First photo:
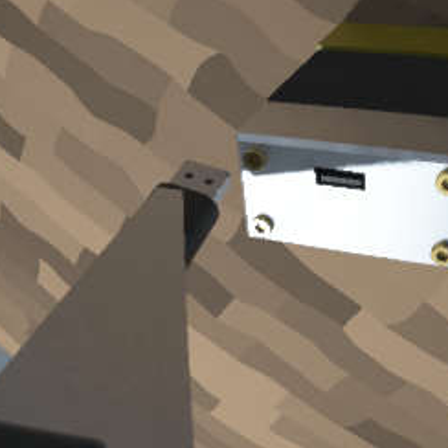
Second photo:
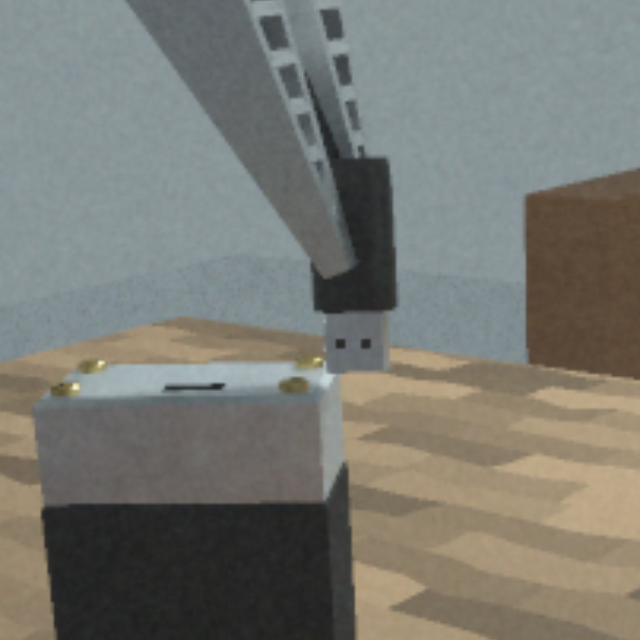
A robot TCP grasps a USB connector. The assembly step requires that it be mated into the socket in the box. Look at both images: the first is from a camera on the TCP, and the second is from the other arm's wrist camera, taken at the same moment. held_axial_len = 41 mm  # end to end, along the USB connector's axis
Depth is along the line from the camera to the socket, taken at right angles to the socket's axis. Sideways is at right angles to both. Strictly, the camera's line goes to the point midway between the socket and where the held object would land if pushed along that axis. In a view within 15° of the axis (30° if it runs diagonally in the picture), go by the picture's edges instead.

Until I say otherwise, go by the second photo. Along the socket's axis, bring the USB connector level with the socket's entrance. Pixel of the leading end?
[359, 382]

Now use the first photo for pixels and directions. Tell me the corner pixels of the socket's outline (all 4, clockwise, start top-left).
[314, 166], [365, 172], [365, 191], [314, 184]

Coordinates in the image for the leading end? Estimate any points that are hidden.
[208, 172]

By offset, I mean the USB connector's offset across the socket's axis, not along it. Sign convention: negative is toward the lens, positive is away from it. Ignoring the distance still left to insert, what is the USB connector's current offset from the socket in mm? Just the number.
21.2

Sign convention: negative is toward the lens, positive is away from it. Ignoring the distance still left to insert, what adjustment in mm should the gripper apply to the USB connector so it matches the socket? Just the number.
-21.2

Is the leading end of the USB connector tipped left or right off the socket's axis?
Left

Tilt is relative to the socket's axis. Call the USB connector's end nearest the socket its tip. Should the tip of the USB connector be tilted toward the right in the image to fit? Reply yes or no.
yes

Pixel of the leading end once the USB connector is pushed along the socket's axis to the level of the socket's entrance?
[212, 167]

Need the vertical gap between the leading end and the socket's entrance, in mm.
2.2

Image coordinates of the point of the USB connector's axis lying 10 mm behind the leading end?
[191, 196]

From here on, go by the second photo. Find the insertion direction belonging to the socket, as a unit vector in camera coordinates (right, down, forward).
[0.04, 0.94, 0.33]

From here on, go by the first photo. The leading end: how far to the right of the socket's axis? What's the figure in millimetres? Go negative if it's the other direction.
-25.3

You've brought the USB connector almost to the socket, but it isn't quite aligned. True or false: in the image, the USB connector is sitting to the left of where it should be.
True

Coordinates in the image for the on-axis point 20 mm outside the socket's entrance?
[311, 225]

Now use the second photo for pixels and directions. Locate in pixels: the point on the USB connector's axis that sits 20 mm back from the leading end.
[353, 269]

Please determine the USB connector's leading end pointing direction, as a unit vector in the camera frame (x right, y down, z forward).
[0.05, 0.98, 0.19]

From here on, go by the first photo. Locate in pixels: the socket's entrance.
[339, 178]

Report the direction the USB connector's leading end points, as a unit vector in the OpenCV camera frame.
[0.33, -0.58, 0.74]

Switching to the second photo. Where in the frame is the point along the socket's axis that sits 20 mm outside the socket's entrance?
[185, 287]

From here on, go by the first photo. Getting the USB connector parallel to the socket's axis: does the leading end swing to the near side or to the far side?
Far side

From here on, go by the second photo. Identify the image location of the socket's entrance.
[193, 387]

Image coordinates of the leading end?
[358, 371]

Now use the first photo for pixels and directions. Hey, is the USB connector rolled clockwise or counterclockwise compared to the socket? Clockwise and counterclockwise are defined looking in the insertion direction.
Clockwise
